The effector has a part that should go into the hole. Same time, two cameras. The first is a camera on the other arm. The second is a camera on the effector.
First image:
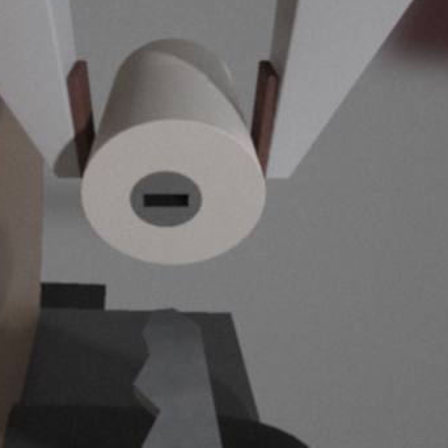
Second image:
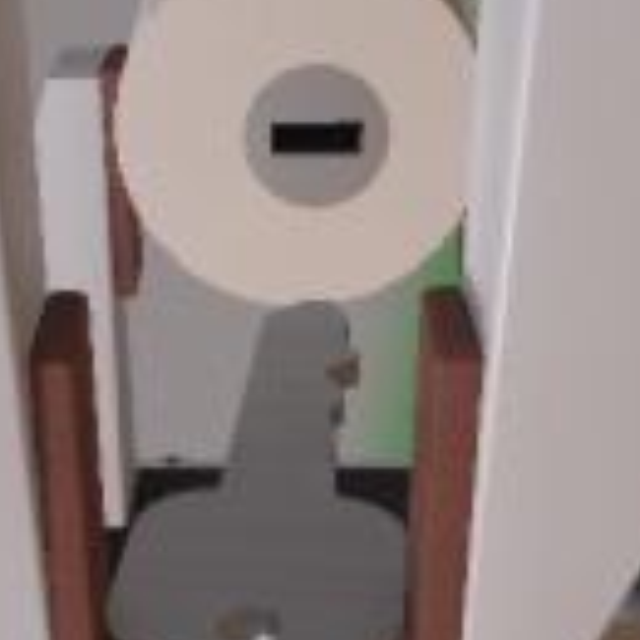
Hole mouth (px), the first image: (166, 200)
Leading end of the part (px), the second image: (318, 314)
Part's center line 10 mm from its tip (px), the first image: (171, 395)
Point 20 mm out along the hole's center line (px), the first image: (164, 283)
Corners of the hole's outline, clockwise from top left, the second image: (269, 121), (363, 121), (362, 154), (269, 154)
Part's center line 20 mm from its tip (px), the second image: (293, 439)

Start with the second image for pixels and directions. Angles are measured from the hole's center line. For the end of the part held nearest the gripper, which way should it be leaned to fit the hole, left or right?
right
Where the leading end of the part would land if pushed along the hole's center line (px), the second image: (313, 182)
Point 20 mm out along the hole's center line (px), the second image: (319, 221)

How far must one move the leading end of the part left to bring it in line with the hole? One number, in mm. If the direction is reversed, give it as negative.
-0.4
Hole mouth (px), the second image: (316, 138)
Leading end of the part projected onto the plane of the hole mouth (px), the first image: (166, 182)
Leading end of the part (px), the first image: (163, 315)

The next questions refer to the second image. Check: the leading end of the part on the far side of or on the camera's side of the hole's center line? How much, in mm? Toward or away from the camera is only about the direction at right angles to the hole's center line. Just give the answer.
4.6 mm to the far side
